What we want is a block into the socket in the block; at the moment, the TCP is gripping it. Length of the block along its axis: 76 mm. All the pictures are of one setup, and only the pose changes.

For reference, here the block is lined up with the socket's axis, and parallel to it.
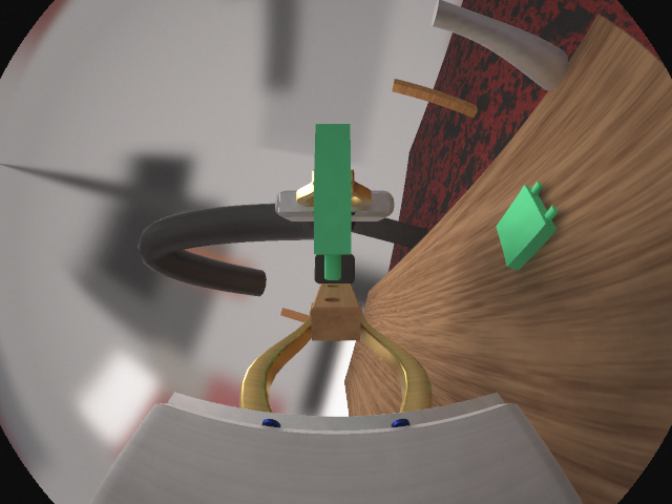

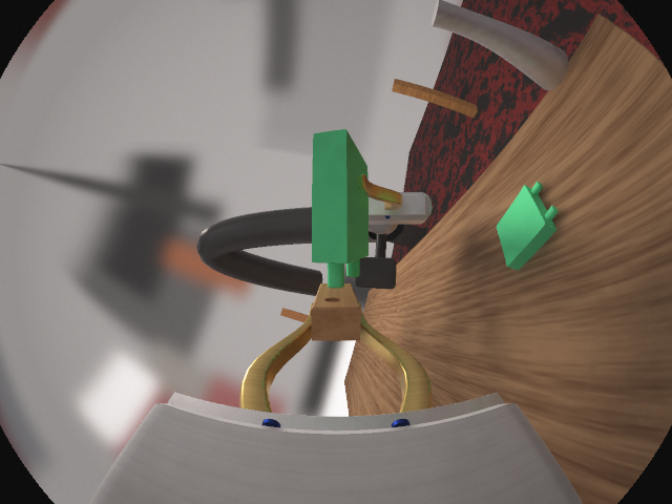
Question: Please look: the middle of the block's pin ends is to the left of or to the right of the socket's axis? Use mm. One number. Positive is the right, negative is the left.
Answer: 7.0
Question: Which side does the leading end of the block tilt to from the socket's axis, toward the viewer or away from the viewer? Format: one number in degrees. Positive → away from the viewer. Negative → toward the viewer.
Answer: 0
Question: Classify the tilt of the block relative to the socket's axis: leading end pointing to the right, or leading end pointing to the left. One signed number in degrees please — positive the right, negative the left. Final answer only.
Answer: 0
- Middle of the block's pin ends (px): [345, 281]

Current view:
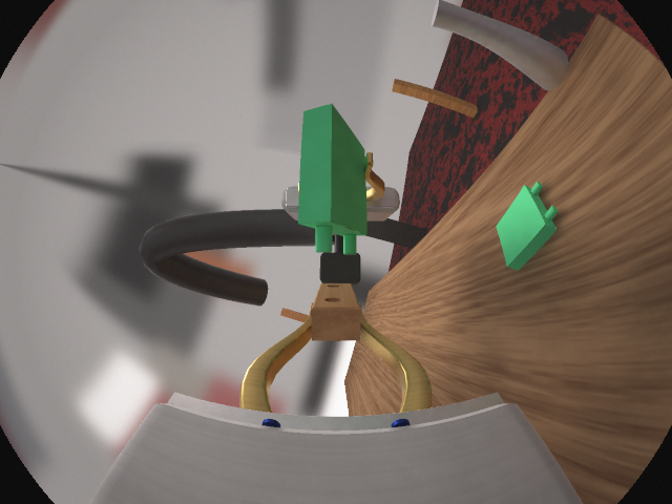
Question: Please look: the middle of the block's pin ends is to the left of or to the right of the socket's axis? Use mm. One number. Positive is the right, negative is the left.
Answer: 3.1
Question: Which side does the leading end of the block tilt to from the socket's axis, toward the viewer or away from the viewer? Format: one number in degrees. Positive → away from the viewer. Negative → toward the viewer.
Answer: -5
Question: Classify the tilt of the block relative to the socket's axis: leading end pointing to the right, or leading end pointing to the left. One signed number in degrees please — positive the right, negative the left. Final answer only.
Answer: 0
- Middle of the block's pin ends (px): [338, 253]

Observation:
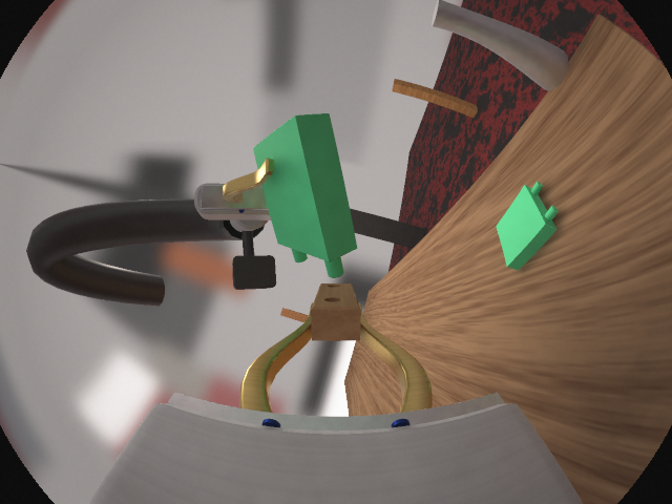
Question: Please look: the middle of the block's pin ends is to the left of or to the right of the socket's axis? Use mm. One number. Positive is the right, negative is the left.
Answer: -9.4
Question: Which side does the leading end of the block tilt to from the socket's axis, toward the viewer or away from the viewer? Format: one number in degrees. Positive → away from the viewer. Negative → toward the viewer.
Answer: 18
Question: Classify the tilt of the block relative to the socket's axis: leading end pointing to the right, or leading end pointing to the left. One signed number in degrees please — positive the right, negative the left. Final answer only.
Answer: 13
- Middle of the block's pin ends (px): [316, 266]

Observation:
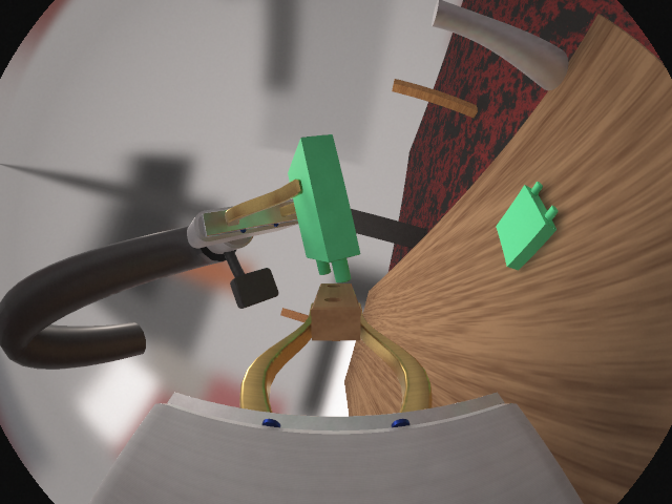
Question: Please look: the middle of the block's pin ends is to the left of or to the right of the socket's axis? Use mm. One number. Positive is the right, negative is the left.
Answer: 0.1
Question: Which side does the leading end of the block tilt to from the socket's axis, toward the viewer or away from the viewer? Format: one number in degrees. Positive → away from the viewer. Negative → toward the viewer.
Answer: 3
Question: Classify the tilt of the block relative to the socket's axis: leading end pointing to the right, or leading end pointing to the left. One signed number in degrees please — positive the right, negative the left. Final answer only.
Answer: 13
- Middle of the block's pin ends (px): [333, 277]

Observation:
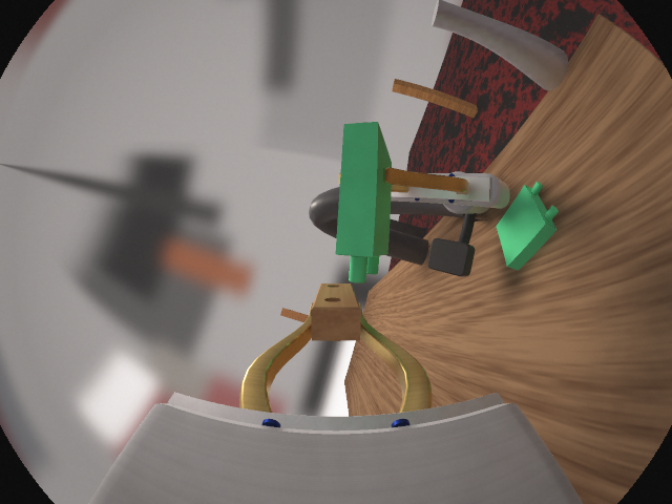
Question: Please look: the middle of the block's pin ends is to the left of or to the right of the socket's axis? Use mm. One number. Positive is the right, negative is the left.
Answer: 18.2
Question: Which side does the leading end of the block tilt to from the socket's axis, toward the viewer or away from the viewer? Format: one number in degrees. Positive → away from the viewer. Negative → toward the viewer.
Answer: 0
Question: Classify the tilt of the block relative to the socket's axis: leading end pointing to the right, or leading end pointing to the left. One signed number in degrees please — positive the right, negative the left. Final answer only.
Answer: -4
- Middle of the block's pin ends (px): [365, 277]
